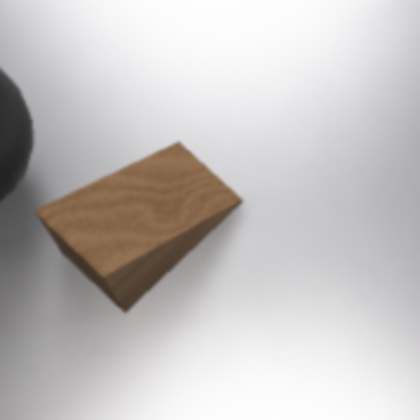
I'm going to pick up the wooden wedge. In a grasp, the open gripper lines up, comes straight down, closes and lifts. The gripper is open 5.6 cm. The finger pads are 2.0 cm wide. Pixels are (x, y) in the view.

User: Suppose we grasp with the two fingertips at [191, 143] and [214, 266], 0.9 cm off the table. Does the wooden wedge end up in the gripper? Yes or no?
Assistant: No
